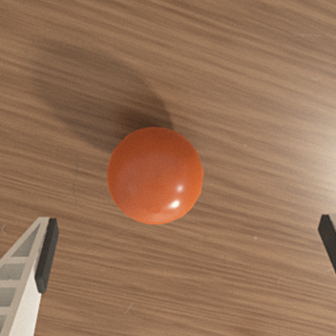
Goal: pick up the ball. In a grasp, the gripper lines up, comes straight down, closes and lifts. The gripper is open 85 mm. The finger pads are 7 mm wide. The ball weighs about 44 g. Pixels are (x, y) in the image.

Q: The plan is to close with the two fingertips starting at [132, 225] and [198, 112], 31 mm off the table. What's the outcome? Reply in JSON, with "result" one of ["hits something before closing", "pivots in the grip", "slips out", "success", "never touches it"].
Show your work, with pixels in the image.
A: Way in: clear.
The fingers overlap it by 21 mm from their tips.
Width at the pads: 49 mm
Once gripped, the pads press on it about 10° from head-on.
Weight: about 44 g
Center of mass: [154, 174], 2 mm horizontally from the middle of where it's gripped
The pads can hold that.
Answer: {"result": "success"}
